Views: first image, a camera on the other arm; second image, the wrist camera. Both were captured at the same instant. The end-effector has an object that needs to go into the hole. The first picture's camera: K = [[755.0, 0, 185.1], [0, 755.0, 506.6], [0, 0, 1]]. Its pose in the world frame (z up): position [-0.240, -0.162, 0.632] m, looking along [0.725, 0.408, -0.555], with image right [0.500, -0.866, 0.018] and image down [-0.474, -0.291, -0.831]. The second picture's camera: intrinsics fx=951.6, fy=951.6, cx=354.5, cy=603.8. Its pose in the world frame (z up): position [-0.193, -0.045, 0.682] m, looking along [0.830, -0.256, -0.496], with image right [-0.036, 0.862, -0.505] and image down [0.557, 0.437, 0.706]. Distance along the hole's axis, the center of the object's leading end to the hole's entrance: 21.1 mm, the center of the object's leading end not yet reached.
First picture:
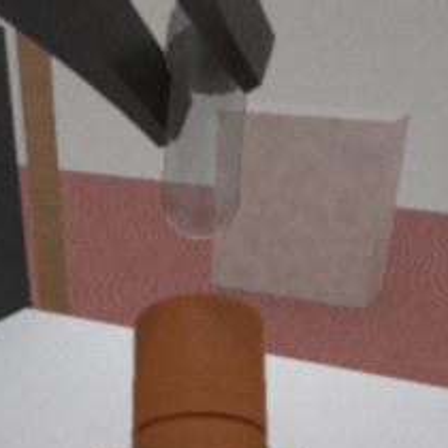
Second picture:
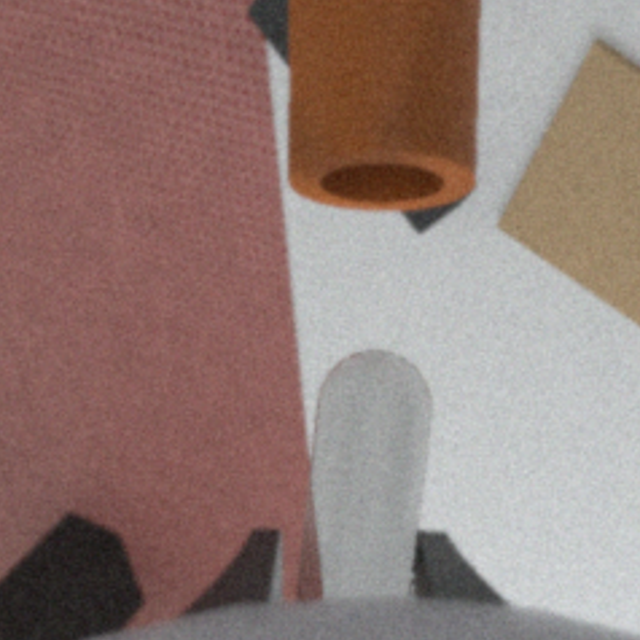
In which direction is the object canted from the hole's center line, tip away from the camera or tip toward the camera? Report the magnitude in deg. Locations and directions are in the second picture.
0°

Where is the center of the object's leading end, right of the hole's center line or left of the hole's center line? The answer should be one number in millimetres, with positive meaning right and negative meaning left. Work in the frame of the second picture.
0.3

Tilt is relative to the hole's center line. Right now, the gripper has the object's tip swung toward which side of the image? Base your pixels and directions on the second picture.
Right

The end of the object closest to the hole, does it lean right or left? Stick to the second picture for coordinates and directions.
It leans right.
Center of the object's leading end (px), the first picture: (197,232)
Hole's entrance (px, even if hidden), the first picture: (199,329)
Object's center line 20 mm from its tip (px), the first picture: (204,142)
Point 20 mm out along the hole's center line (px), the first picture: (198,236)
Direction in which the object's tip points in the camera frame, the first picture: [-0.08, 0.97, -0.21]
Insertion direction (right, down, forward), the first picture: [0.00, 0.96, -0.28]
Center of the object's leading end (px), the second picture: (381,351)
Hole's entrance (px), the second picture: (381,184)
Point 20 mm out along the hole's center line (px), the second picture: (379,342)
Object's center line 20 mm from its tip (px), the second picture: (364,502)
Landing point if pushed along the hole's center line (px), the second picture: (383,184)
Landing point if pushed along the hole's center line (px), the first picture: (198,329)

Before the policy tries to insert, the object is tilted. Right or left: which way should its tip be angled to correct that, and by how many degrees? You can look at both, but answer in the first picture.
Right, 4 degrees
